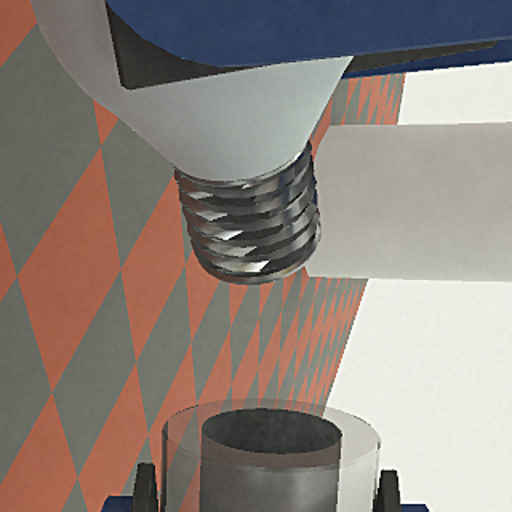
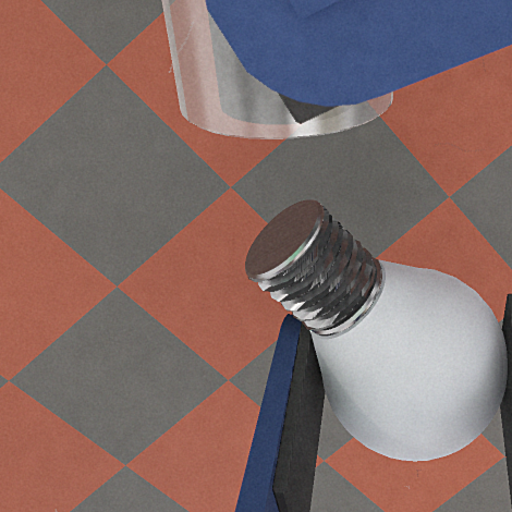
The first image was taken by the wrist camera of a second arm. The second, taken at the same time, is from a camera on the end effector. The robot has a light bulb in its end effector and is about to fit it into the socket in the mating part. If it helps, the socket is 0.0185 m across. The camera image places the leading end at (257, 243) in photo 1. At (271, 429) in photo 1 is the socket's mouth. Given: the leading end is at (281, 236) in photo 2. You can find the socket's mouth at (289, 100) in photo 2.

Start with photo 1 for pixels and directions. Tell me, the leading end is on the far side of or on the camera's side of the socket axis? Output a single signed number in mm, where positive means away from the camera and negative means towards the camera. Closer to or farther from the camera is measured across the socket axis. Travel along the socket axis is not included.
4
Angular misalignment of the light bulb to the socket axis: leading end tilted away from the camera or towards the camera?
Away
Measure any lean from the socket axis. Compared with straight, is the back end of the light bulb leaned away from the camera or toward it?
Toward the camera
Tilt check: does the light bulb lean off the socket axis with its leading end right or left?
Right
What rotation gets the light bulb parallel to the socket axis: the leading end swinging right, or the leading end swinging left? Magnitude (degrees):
Left, 10°
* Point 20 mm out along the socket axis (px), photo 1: (279, 279)
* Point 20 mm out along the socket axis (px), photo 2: (299, 225)
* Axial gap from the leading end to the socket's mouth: 24 mm
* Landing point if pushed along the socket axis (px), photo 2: (267, 93)
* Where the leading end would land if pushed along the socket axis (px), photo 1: (249, 419)
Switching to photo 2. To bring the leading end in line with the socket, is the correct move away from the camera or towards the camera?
Towards
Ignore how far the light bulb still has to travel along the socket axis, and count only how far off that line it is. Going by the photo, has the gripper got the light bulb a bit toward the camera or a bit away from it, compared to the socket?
A bit away from the camera, 4 mm.
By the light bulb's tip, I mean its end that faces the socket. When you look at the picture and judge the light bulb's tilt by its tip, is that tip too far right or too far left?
The tip is too far left.
